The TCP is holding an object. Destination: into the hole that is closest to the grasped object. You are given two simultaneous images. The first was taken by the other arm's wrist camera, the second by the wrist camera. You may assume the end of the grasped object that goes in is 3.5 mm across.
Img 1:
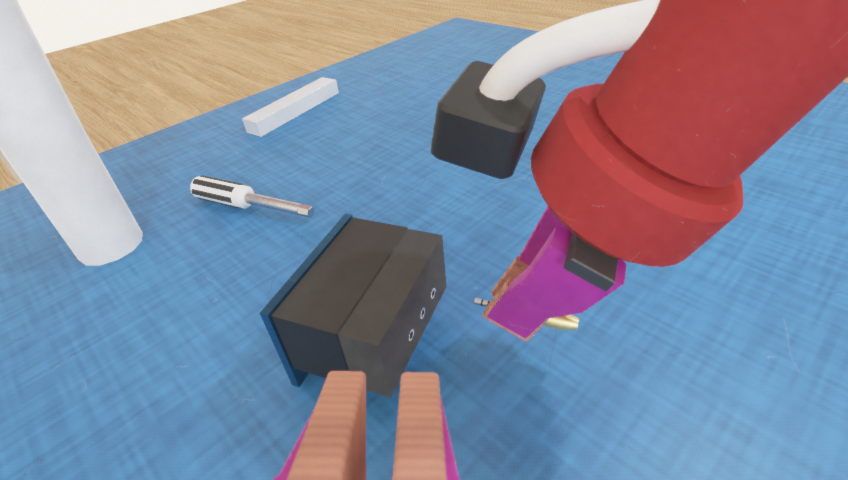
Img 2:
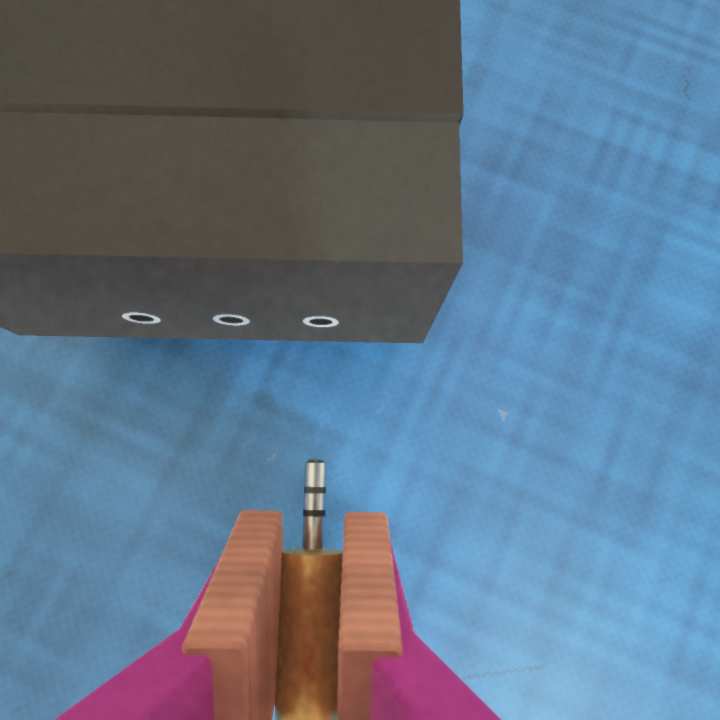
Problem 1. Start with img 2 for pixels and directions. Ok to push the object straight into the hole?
No. Move the object 2 mm away from the camera. Then slide it straight in.
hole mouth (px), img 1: (433, 293)
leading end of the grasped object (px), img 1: (474, 300)
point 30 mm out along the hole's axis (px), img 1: (485, 305)
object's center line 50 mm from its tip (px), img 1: (569, 322)
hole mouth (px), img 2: (320, 321)
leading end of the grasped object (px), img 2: (316, 459)
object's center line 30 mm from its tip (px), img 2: (309, 664)
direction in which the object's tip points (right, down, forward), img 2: [0.02, -0.97, 0.22]
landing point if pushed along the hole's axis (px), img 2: (320, 319)
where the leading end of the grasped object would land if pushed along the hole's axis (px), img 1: (433, 291)
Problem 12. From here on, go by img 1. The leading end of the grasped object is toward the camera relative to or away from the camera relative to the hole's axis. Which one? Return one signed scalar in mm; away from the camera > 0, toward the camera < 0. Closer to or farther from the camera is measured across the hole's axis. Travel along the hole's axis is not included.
-1
